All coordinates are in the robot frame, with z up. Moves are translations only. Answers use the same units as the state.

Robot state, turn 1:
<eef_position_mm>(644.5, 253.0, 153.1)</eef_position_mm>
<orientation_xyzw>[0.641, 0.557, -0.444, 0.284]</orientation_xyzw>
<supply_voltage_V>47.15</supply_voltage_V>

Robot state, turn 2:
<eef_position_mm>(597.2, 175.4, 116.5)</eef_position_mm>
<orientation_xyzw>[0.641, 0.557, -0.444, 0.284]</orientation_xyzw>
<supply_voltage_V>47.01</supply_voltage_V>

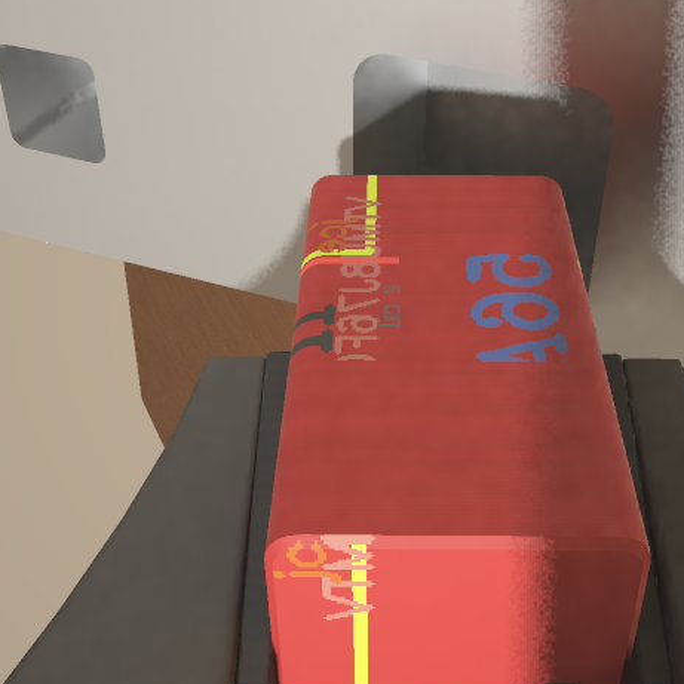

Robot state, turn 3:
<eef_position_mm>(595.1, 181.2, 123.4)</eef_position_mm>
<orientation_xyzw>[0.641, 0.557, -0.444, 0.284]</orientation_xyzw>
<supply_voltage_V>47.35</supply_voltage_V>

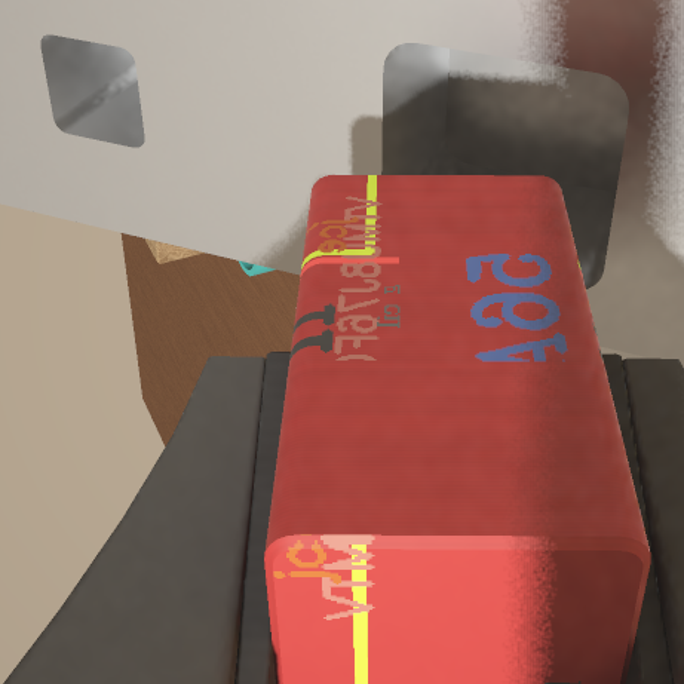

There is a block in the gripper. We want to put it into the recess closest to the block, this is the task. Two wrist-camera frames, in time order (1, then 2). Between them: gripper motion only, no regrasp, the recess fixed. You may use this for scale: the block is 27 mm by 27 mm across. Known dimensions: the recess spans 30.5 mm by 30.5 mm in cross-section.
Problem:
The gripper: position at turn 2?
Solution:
(597.2, 175.4, 116.5)
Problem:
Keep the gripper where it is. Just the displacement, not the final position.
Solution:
(0.0, 0.0, 0.0)
